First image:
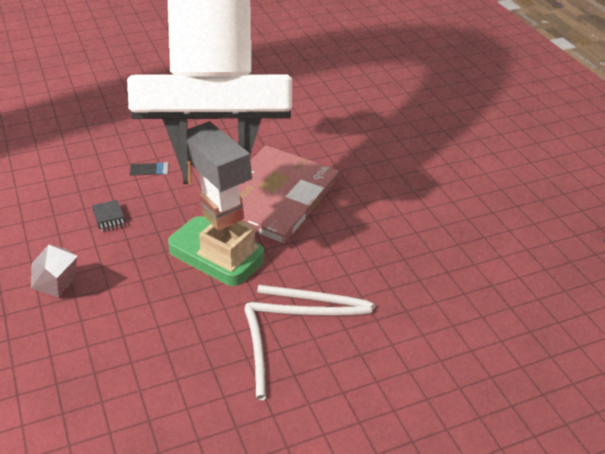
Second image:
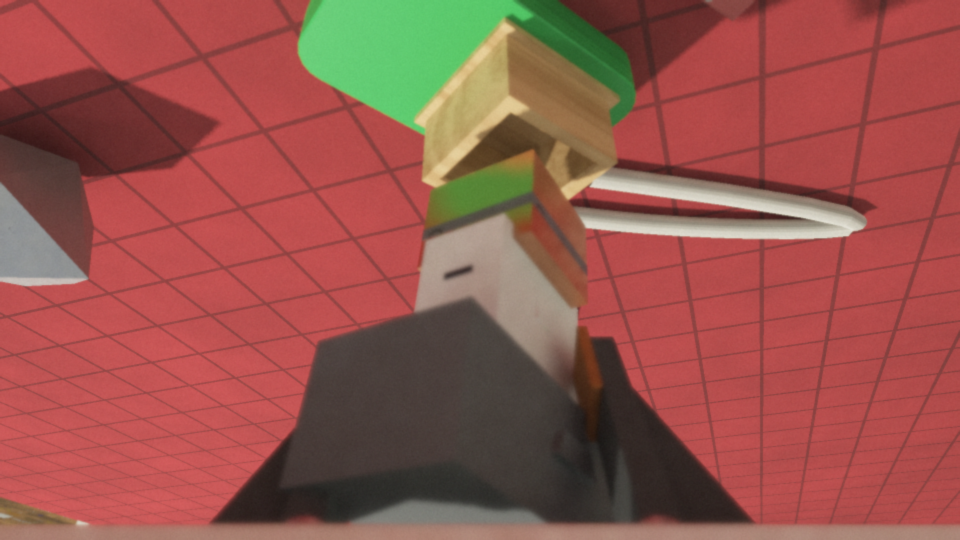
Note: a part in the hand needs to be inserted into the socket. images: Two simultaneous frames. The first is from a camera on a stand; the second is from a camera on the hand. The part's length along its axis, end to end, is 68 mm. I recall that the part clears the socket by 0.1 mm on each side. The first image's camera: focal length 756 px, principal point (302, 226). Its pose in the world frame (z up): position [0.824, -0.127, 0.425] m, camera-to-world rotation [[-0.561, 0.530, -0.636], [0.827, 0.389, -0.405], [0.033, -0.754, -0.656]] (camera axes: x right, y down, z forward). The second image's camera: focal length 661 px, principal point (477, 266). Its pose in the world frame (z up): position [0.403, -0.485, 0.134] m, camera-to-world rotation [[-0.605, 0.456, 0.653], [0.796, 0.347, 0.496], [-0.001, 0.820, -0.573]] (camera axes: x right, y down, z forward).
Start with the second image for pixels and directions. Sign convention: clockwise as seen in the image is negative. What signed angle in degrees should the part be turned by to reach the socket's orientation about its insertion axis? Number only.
21

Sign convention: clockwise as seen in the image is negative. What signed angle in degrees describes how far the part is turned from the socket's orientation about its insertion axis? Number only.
-21

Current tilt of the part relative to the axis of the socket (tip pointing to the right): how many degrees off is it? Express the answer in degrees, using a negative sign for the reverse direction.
4

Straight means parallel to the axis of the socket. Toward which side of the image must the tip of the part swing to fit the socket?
Left

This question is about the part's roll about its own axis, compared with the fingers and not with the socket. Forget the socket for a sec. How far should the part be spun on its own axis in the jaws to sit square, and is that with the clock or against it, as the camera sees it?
31 degrees with the clock

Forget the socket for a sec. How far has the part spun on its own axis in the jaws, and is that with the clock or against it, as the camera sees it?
31 degrees against the clock

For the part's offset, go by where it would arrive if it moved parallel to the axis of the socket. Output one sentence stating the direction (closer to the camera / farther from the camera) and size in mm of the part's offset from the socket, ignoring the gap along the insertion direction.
The part is 2.4 mm closer to the camera.

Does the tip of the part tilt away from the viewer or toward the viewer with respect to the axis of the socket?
Away

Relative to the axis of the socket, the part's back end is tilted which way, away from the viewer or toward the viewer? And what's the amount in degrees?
Toward, 4 degrees
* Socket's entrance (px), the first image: (227, 231)
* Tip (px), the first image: (223, 218)
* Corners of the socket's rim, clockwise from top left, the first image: (205, 233), (224, 217), (248, 228), (229, 245)
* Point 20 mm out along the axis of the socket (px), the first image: (226, 211)
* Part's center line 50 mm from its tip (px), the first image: (216, 163)
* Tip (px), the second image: (509, 204)
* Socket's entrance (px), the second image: (518, 171)
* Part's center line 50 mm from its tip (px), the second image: (494, 430)
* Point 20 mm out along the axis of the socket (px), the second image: (521, 244)
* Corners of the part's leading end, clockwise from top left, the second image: (435, 187), (532, 149), (581, 220), (490, 250)
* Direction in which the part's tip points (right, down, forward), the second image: [0.08, -0.78, 0.62]
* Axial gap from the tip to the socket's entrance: 11.3 mm
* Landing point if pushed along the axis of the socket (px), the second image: (508, 164)
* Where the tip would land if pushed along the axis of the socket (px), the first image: (224, 229)
